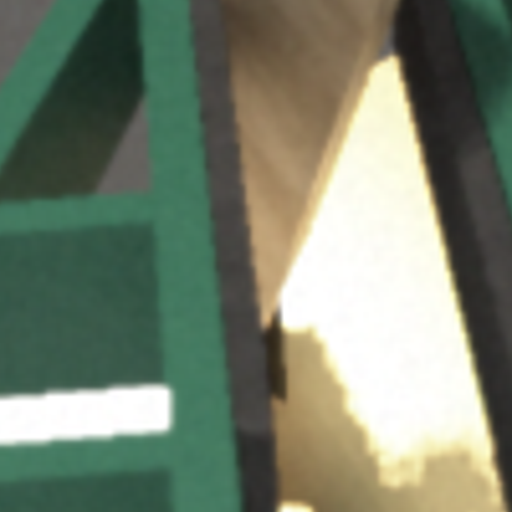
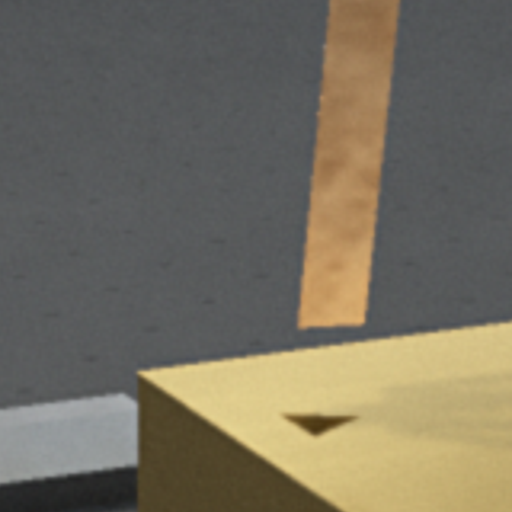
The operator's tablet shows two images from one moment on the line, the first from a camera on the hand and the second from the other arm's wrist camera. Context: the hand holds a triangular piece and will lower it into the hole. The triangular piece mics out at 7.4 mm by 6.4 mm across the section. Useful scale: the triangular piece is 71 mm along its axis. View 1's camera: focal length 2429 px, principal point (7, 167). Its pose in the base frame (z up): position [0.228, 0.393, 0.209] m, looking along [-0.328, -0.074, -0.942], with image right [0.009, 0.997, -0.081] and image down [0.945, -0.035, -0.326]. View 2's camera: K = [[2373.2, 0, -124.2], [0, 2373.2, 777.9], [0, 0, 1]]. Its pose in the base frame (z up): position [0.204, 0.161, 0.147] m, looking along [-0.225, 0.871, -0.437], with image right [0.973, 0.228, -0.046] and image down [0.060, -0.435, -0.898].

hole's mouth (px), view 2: (318, 422)
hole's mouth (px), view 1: (241, 333)
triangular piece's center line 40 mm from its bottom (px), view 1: (315, 41)
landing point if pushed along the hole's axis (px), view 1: (243, 330)
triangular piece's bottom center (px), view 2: (320, 320)
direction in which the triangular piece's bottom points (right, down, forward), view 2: [-0.03, 0.91, 0.40]
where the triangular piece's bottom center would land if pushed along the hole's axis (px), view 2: (316, 422)
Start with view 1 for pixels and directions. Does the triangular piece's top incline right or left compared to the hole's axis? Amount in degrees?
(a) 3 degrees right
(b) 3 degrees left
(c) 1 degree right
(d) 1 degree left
a
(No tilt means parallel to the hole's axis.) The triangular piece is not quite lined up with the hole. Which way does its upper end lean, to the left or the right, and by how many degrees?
To the right, 3°
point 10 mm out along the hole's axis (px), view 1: (243, 284)
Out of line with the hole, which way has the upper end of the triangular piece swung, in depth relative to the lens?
Toward the lens
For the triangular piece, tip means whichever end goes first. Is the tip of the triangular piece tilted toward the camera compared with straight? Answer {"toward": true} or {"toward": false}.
{"toward": false}
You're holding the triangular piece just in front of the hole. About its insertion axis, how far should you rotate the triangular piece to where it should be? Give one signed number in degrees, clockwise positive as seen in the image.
-27°
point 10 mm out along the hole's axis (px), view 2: (321, 325)
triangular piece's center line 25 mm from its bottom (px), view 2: (347, 60)
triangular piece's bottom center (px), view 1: (245, 279)
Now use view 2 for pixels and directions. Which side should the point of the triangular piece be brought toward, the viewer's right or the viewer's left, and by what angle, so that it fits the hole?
The viewer's right, 4°
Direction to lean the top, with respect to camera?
Toward the camera.
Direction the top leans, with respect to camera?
Away from the camera.
